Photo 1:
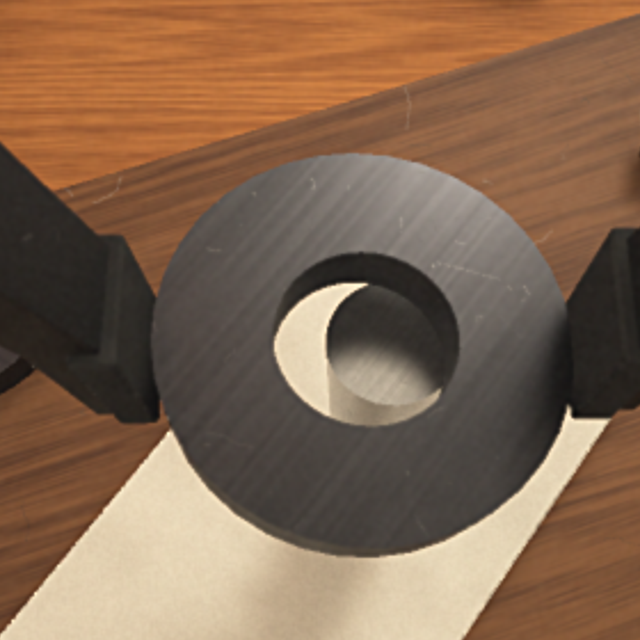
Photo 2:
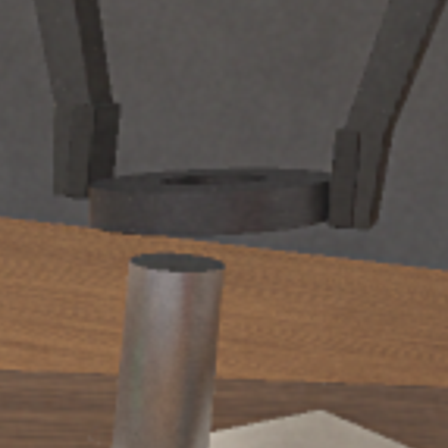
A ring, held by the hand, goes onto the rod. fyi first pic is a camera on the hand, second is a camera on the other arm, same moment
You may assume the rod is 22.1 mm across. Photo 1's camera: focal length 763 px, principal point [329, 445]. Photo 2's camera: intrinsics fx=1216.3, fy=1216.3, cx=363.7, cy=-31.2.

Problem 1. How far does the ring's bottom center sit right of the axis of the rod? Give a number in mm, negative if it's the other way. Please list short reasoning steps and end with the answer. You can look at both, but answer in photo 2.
Bottom at [214, 218], rod at [177, 262]
Gap along the axis ≈ 9.7 mm
Pushed straight on, it lands at [210, 259]
Its miss has a component of 33.1 px right
Scale that way ≈ 4.29 px/mm
Offset = 33.1 / 4.29 = 7.7 mm
=> 7.7
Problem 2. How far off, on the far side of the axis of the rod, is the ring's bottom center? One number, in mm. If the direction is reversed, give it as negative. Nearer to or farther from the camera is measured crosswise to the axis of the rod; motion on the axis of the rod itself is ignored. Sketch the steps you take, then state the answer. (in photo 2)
Photo 2: bottom at [214, 218], rod at [177, 262]
Photo 1: bottom at [359, 361], rod at [393, 341]
Let g be the gap along the axis, d the offset away from photo 2's camera, and s the offset to the right in photo 2
s ≈ 7.7 mm
In photo 2 it looks 10.6 mm out along the axis: 0.98 g + 0.2 d = 10.6
In photo 1 it looks -3.6 mm out along the axis: 0.41 g - 0.82 d - 0.4 s = -3.6
Solving: g = 9.7 mm, d = 5.5 mm
=> 5.5
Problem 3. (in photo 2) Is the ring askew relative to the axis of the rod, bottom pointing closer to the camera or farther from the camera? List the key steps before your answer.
If it were straight, the ring would be seen about 81° from end-on
It's seen about 83° from end-on
Its top leans 83 - 81 = 2° farther from the camera, so its bottom points closer to the camera
=> closer
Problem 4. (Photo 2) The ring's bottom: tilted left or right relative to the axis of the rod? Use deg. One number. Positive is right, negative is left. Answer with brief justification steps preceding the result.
Bottom at [214, 218]
10 mm back along its center line: [213, 176]
If it were straight, that would be at [218, 176]
The difference has a component of 4.3 px left
At about 4.22 px/mm, that's 4.3 / 4.22 = 1.0 mm
Its top leans asin(1.0 / 10) = 6° that way, so its bottom points right
=> 6
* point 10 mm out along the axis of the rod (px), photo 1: [397, 313]
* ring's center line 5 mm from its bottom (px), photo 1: [363, 348]
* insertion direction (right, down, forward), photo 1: [0.02, 0.28, 0.96]
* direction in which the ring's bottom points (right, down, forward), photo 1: [-0.09, 0.27, 0.96]
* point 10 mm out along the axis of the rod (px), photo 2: [181, 219]
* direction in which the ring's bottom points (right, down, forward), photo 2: [0.02, 1.00, -0.07]
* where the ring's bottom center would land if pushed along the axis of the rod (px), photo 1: [358, 384]
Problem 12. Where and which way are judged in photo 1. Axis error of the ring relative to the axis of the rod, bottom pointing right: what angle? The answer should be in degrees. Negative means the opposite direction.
-6
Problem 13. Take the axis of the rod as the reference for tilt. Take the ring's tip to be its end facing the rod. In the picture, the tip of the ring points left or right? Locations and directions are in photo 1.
left
